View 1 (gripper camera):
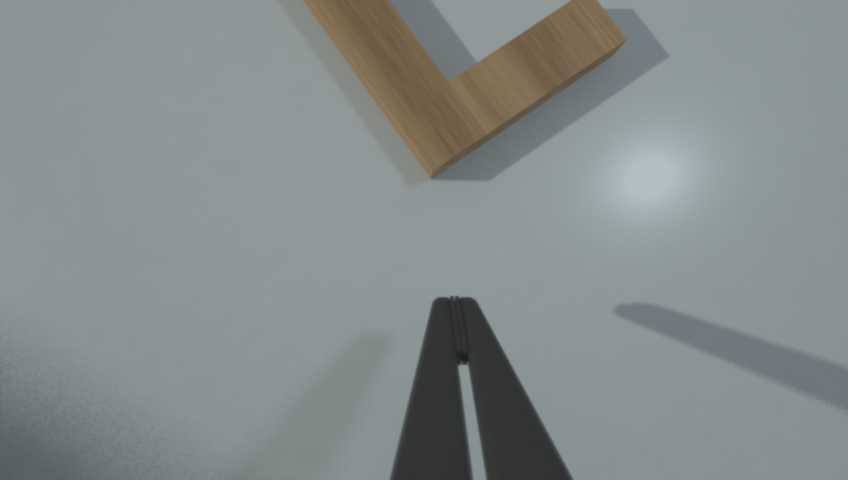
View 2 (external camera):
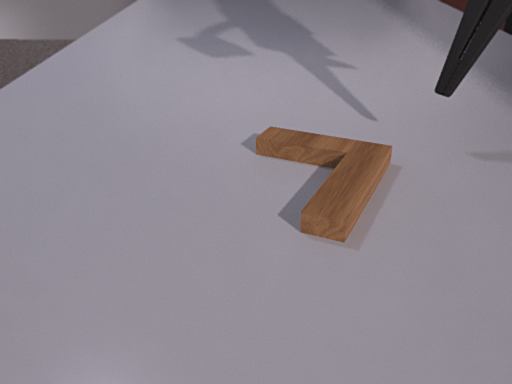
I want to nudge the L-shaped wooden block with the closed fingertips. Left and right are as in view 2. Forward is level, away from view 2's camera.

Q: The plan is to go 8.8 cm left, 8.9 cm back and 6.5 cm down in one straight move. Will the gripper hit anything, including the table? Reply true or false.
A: true
